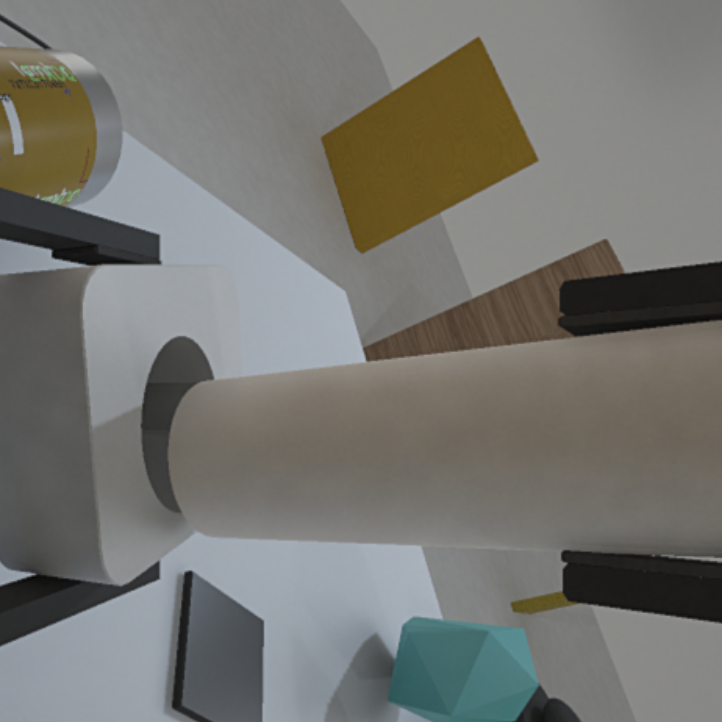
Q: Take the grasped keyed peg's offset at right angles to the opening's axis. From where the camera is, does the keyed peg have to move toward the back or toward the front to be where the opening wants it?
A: front
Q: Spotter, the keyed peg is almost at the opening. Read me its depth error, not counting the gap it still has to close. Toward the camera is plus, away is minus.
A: -3.7 mm
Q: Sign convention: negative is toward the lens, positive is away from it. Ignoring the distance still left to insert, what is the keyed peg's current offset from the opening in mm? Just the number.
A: 3.7
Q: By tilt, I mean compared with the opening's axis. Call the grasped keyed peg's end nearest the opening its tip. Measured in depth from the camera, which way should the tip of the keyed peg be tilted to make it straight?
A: Toward the camera
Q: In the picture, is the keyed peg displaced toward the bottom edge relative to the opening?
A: Yes
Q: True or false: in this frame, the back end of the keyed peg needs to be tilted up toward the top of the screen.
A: False
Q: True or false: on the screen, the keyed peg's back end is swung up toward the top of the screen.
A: True
